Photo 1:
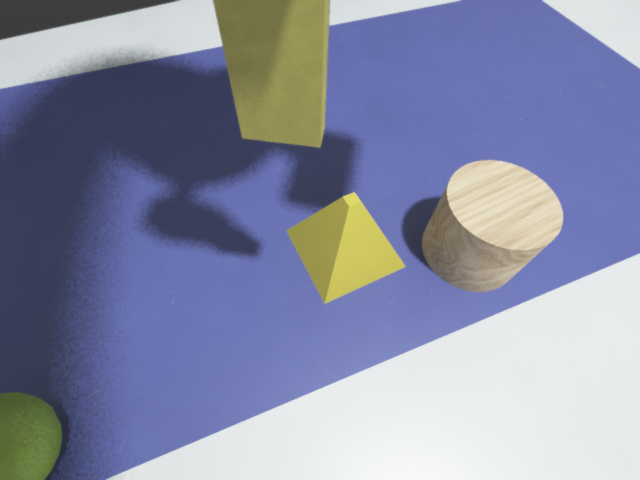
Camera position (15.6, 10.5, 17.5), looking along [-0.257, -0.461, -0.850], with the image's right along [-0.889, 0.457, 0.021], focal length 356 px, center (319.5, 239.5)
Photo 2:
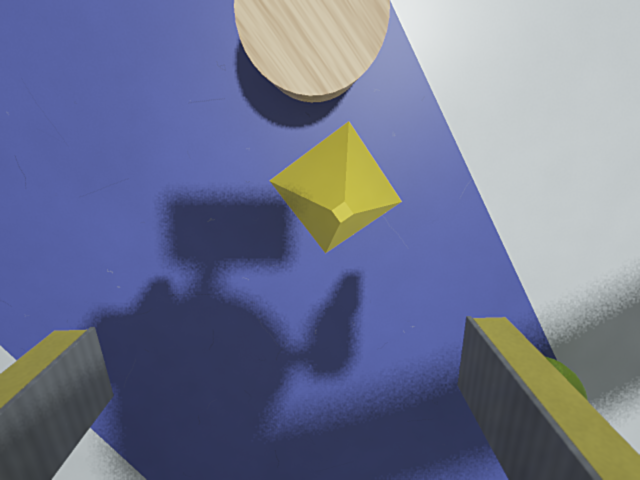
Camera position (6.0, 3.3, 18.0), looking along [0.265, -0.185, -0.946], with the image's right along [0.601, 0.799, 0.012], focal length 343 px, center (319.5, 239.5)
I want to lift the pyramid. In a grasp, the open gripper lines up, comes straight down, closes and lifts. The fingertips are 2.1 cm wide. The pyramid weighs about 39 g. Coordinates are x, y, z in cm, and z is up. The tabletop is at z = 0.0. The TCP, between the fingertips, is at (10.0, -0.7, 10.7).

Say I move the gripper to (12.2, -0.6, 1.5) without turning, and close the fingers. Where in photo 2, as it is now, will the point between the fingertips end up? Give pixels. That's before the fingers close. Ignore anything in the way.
(327, 270)

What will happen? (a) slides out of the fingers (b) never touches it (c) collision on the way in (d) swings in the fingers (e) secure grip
b
